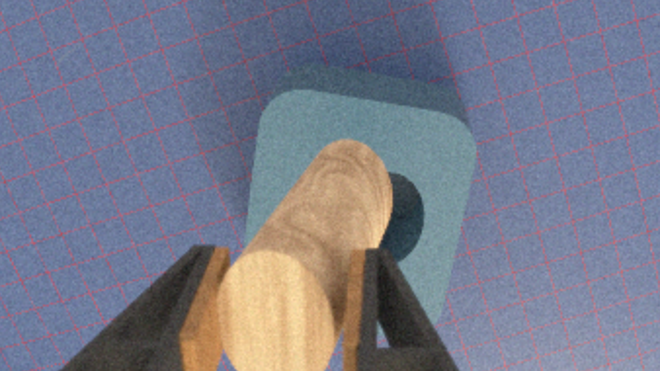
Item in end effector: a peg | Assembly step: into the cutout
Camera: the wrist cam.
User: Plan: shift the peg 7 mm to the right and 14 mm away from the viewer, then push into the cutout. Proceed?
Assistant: No. Swing the peg's back end 9° to the right, pivoting on its leading end. Roll it 9° clockwise, as seen from its back end. Then make that move, and push it straight in.
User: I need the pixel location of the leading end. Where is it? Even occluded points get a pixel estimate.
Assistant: (348, 196)
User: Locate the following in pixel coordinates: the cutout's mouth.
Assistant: (384, 220)
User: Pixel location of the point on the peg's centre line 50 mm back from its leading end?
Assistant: (274, 324)
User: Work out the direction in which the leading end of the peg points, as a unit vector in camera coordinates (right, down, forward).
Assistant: [0.13, -0.30, 0.95]
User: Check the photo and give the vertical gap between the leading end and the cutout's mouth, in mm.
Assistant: 21 mm
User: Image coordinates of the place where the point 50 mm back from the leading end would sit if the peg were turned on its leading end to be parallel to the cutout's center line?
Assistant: (331, 338)
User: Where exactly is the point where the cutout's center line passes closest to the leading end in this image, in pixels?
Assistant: (383, 266)
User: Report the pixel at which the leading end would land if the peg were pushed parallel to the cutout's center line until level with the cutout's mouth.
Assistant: (353, 157)
